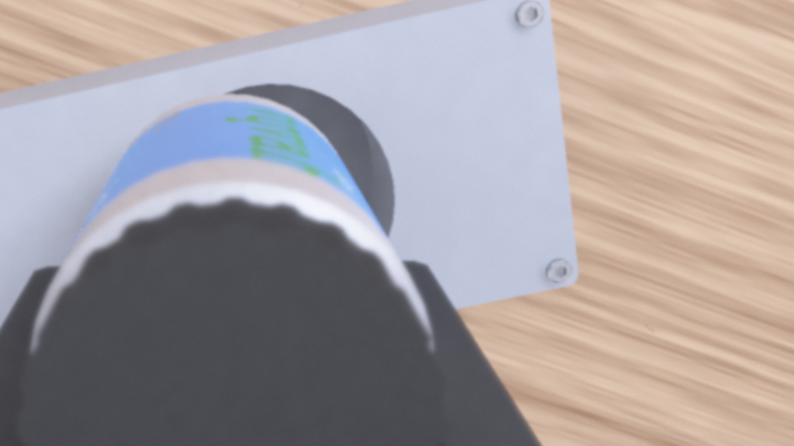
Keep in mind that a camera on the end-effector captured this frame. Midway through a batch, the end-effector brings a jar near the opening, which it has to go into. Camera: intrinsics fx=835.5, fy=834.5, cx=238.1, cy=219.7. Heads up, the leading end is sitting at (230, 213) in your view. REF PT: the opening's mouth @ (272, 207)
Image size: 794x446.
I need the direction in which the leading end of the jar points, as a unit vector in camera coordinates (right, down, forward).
[-0.01, -0.29, 0.96]
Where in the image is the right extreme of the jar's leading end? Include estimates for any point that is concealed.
(342, 202)
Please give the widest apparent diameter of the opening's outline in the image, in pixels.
246 px
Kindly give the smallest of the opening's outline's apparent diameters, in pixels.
234 px
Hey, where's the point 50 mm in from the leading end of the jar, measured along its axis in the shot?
(231, 291)
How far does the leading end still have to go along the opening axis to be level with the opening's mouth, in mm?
23.2 mm
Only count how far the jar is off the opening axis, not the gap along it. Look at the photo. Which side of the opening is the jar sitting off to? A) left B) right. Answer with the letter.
A
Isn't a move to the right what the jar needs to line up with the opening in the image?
Yes
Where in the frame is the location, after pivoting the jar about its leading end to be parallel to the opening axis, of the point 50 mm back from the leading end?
(231, 291)
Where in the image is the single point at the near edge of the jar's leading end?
(217, 102)
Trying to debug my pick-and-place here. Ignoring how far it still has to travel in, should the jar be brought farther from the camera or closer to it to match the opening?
Farther
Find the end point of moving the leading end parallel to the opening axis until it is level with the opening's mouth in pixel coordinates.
(230, 189)
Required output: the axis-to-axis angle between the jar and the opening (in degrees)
0°
